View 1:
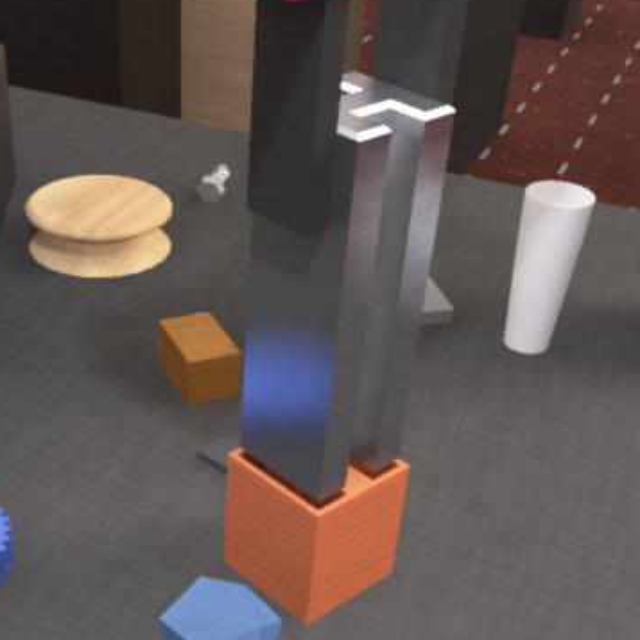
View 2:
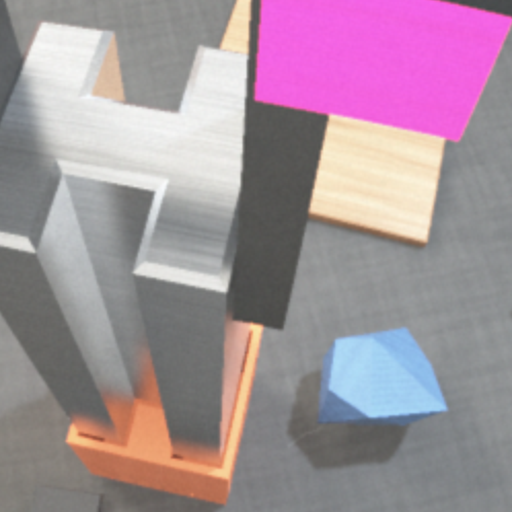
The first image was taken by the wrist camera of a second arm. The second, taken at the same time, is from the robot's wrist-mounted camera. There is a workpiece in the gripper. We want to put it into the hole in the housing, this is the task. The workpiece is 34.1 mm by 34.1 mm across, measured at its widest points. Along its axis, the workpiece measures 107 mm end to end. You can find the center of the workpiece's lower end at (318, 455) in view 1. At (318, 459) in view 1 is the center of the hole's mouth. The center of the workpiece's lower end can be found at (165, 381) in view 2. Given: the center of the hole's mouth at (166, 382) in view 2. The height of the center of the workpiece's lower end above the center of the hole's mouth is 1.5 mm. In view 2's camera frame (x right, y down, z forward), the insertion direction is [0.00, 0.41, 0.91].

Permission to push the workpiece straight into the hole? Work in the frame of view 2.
Yes. It's lined up and straight, so guide it straight in.

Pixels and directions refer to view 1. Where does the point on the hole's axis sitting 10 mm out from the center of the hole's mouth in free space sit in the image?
(321, 433)

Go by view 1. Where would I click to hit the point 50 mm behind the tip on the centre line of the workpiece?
(334, 309)

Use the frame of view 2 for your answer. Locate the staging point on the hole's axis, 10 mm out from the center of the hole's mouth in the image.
(163, 370)

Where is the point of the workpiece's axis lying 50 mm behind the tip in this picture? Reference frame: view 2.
(151, 305)

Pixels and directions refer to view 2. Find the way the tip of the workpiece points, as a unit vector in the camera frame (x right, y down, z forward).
[0.00, 0.41, 0.91]

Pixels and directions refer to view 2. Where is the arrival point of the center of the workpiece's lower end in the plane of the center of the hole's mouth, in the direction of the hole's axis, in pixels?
(165, 383)

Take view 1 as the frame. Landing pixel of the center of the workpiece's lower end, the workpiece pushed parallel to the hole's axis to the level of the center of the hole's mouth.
(318, 459)
